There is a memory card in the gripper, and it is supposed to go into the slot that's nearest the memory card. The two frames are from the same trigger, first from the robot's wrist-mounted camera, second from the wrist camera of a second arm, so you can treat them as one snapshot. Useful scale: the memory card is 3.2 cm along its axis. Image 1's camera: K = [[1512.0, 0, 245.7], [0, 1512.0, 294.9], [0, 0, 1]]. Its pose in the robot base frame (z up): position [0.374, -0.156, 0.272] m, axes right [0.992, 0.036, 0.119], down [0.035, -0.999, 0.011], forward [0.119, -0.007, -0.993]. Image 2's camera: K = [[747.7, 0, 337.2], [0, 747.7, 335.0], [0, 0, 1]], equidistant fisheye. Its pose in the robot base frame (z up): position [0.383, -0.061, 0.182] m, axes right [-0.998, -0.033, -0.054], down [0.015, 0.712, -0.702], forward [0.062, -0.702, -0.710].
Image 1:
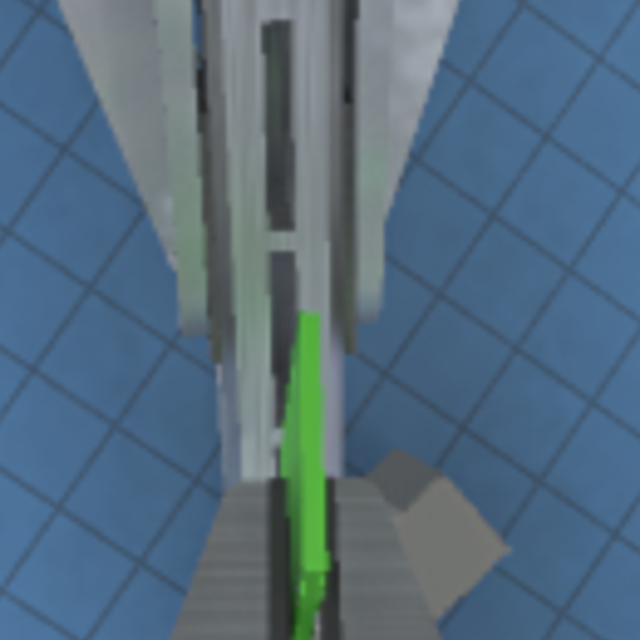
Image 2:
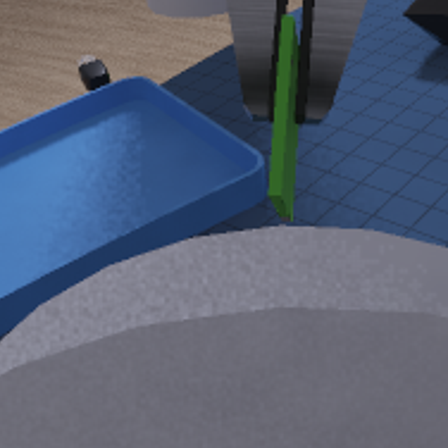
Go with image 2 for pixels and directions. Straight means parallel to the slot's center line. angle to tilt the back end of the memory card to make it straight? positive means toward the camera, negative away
+15°

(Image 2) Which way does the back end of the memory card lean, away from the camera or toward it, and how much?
Away from the camera, 15 degrees.

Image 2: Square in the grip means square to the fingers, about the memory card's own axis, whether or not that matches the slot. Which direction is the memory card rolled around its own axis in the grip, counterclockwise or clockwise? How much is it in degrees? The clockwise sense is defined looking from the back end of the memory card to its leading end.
6 degrees clockwise

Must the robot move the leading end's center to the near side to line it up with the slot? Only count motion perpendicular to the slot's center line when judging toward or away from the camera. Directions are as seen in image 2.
No

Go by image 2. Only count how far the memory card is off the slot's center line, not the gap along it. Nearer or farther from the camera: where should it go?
farther

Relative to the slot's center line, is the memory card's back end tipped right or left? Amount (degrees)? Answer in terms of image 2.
6 degrees right

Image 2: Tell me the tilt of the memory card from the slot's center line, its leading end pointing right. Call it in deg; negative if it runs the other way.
-6
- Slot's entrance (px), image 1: [284, 342]
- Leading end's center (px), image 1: [298, 383]
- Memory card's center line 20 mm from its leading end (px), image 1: [301, 534]
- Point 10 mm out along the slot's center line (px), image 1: [293, 391]
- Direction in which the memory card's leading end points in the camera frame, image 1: [0.01, -0.73, 0.68]
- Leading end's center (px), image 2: [281, 210]
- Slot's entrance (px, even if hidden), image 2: [286, 275]
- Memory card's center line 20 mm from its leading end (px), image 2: [288, 102]
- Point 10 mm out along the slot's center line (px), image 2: [283, 220]
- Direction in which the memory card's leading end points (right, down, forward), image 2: [-0.05, 1.00, -0.02]
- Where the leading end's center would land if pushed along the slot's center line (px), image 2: [284, 277]
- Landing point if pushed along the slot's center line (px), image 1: [287, 325]

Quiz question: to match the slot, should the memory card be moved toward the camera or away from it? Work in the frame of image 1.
Away from it

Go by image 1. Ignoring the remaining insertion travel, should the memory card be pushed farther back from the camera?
Yes.
